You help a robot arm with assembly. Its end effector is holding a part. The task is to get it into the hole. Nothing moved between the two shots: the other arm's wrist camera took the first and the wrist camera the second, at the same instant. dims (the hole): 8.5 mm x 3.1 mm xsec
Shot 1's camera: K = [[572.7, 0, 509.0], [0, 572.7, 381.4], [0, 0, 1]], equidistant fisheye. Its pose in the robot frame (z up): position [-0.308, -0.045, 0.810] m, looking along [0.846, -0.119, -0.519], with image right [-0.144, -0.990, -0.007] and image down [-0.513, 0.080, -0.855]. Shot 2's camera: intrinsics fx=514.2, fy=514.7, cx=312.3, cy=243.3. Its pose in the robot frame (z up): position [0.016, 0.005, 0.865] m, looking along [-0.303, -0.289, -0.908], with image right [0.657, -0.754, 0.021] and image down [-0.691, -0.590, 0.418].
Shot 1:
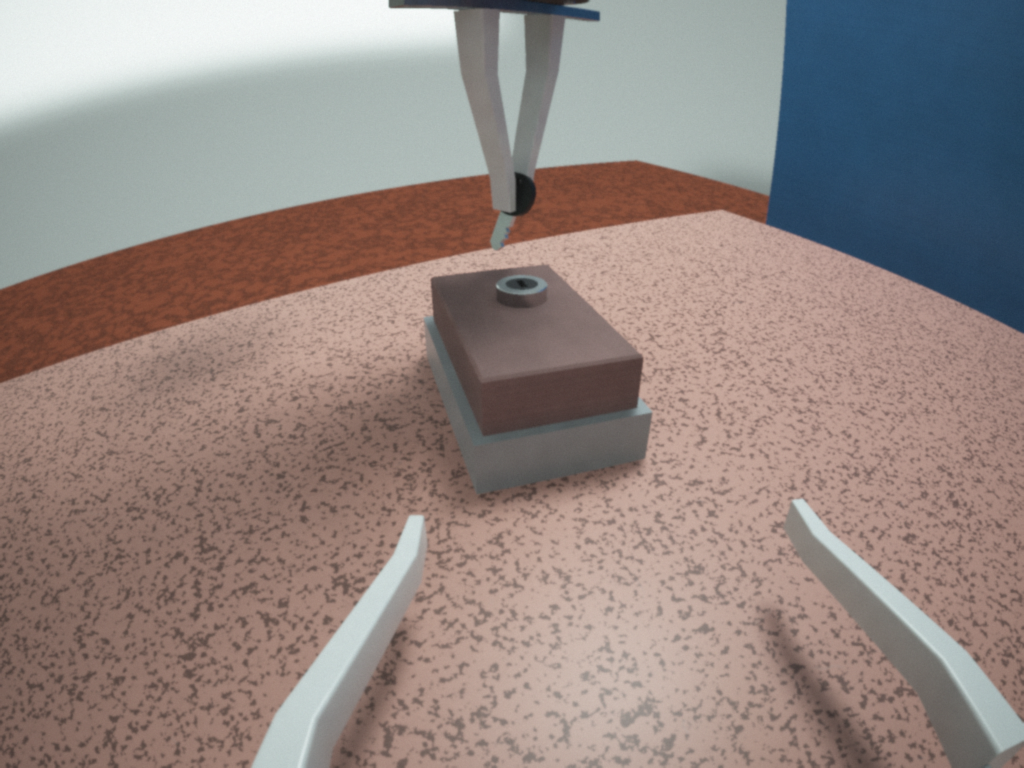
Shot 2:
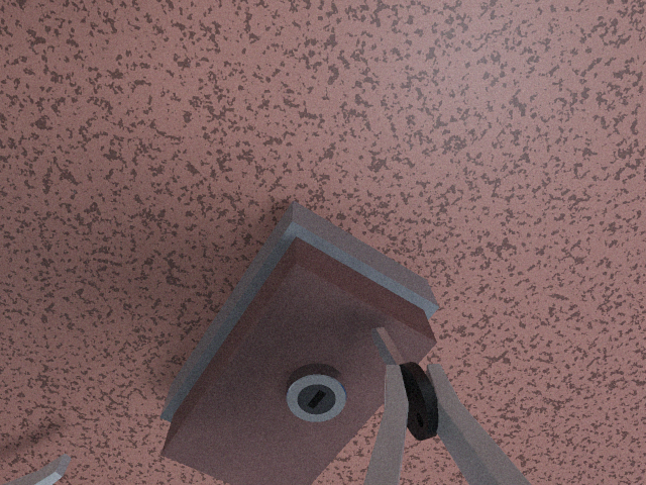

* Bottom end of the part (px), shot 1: [495, 249]
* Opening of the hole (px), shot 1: [521, 283]
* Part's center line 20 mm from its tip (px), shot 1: [509, 211]
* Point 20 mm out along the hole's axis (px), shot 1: [521, 239]
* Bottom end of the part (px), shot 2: [375, 330]
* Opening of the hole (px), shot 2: [316, 399]
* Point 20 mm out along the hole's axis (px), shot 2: [318, 441]
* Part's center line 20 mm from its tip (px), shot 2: [401, 376]
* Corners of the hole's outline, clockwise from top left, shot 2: [319, 389], [326, 393], [313, 409], [306, 405]
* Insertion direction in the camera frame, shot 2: [-0.02, -0.42, 0.91]
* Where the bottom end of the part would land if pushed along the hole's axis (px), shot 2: [373, 323]
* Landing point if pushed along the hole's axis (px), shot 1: [496, 257]
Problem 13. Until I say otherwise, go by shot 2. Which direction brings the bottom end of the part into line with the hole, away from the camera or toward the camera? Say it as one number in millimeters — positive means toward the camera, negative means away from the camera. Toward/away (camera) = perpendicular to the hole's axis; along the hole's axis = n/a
-29.7
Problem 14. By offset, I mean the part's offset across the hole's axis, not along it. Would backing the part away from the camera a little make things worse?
No
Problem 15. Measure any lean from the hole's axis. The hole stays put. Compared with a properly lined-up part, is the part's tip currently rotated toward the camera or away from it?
The tip is rotated 13.5° toward the camera.
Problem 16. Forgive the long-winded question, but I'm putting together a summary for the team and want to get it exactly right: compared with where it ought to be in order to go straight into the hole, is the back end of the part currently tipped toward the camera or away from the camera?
Away
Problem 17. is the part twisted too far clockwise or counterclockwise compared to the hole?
counterclockwise
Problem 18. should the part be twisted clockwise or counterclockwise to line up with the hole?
clockwise
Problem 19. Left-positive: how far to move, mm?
23.1 mm
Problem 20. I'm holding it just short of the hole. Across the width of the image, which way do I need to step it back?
To the left.
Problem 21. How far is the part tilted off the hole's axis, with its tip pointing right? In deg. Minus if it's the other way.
-15.1
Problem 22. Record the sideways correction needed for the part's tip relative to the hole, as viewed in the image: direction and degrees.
Right, 15.1°
